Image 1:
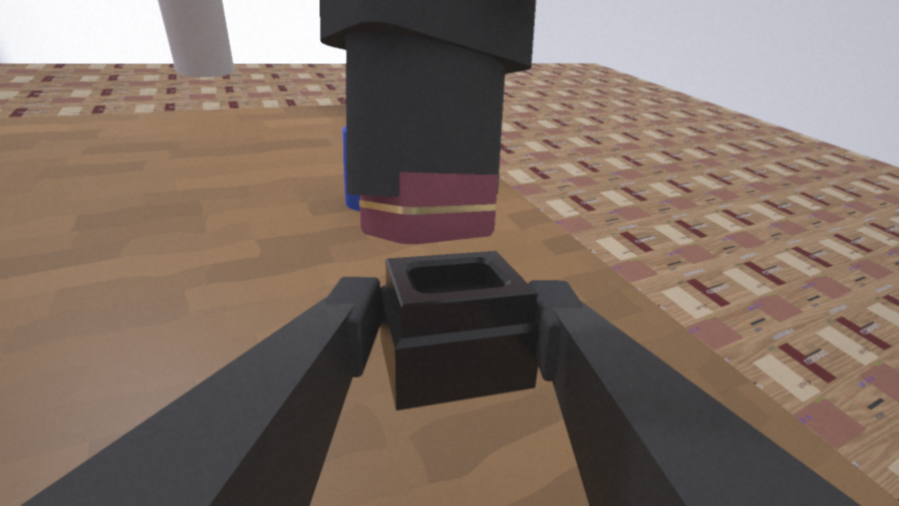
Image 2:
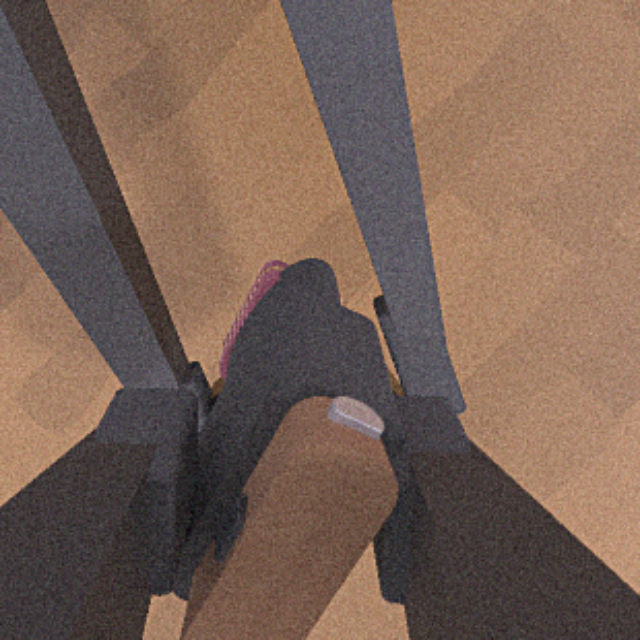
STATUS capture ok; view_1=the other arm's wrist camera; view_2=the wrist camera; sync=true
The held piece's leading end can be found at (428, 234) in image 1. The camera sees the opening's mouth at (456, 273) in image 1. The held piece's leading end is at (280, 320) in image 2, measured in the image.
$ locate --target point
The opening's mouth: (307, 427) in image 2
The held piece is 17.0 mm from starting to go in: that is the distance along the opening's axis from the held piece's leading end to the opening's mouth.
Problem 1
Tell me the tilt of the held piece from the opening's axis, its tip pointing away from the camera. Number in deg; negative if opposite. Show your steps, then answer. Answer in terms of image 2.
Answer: Tip at (280, 320)
50 mm back along its center line: (281, 516)
If it were straight, that would be at (247, 433)
The difference has a component of 79.5 px farther from the camera
At about 9.5 px/mm, that's 79.5 / 9.5 = 8.4 mm
Its back end leans asin(8.4 / 50) = 10° that way, so its tip points closer to the camera
Answer: -10
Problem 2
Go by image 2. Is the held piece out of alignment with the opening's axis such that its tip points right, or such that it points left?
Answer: left
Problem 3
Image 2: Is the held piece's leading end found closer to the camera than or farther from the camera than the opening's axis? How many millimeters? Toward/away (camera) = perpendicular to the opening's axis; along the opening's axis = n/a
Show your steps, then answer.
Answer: Image 2: tip at (280, 320), opening at (307, 427)
Image 1: tip at (428, 234), opening at (456, 273)
Let g be the gap along the axis, d the offset away from image 2's camera, and s the offset to the right in image 2
s ≈ -7.3 mm
In image 2 it looks -15.7 mm out along the axis: 0.34 g + 0.94 d + 0.07 s = -15.7
In image 1 it looks 5.6 mm out along the axis: 0.91 g + 0.37 d + 0.2 s = 5.6
Solving: g = 16.8 mm, d = -22.2 mm
Answer: closer, 22.2 mm
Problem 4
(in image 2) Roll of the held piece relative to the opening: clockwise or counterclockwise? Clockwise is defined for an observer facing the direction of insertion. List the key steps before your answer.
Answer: Across its tip, its midline runs from (245, 303) to (316, 336)
Matched to the opening, that would run from (256, 290) to (304, 349)
So it's rolled about 26° counterclockwise
Answer: counterclockwise
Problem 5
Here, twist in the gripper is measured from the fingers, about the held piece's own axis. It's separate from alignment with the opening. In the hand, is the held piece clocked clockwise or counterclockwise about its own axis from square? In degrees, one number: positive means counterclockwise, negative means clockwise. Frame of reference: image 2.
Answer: -25
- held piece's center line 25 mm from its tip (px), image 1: (434, 53)
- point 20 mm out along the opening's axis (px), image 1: (460, 180)
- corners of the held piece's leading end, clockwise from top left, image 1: (358, 232), (444, 225), (496, 235), (407, 245)
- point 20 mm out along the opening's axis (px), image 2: (302, 471)
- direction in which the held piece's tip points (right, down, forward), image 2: [0.02, -0.41, 0.91]
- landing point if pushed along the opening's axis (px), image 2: (287, 298)
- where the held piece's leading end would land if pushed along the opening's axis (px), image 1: (427, 331)
